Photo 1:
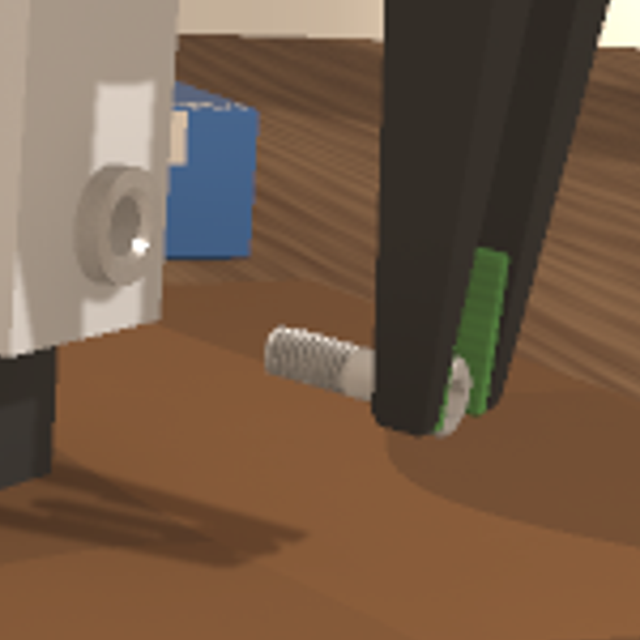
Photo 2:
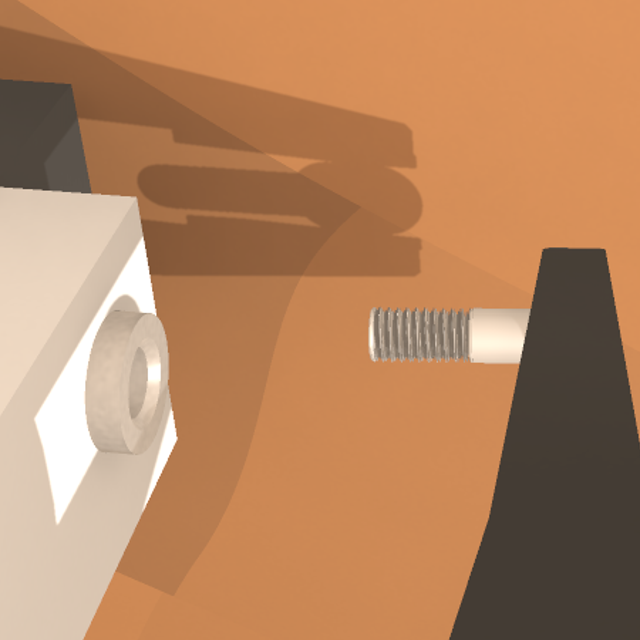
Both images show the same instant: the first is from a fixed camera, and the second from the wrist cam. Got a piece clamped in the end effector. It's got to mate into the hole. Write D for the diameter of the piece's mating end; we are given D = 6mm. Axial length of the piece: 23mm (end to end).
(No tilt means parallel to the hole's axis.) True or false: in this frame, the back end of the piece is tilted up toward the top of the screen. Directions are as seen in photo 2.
True
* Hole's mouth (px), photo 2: (144, 383)
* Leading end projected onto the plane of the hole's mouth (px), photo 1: (123, 322)
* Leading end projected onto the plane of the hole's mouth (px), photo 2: (179, 319)
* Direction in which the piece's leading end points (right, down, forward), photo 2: [-1.00, -0.01, 0.00]
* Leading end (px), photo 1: (275, 349)
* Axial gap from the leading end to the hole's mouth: 21 mm
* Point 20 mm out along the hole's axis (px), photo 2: (340, 399)
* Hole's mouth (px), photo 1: (130, 226)

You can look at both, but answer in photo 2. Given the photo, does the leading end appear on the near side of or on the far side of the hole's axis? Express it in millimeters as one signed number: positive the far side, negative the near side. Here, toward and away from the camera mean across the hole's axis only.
9

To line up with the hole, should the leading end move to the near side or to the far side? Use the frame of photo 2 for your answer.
Near side

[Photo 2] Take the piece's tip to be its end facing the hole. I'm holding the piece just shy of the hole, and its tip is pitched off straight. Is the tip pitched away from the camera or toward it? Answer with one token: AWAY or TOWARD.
TOWARD
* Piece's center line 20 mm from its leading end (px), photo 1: (428, 391)
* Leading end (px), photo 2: (371, 334)

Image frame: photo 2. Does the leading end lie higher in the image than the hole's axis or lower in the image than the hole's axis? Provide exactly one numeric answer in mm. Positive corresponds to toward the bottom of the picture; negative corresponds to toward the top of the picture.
-7

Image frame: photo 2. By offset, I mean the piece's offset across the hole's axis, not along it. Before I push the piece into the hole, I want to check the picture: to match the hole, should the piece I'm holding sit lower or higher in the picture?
lower
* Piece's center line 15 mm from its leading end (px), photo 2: (513, 335)

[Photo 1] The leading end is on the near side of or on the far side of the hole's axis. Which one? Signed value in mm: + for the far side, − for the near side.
2

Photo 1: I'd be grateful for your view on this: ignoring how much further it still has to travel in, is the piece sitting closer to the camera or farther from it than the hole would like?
farther
